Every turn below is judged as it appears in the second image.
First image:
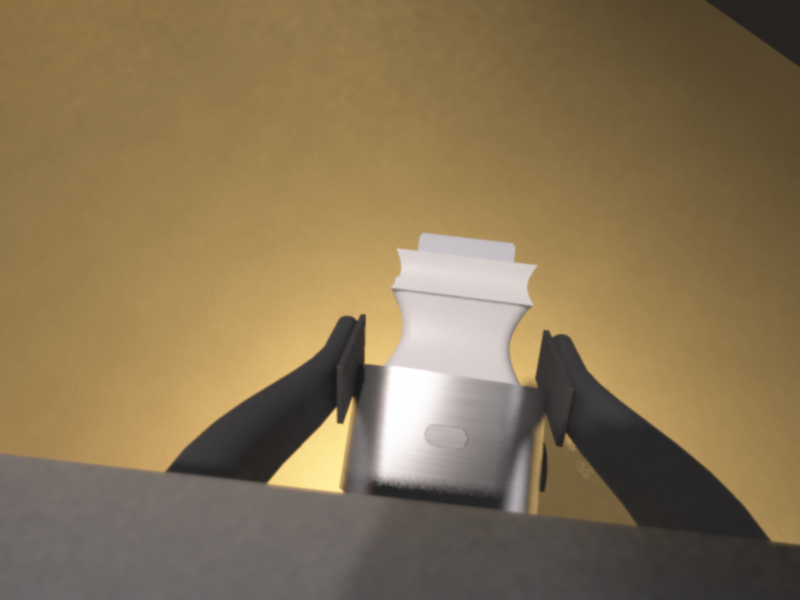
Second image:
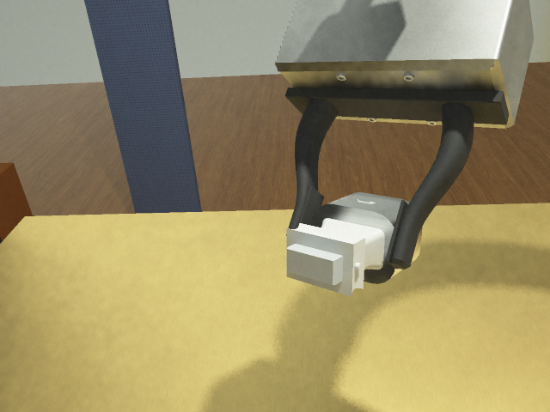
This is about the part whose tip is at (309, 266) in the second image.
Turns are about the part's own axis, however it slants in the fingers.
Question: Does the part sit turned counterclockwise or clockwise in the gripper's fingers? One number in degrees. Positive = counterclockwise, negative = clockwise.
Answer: -0.3
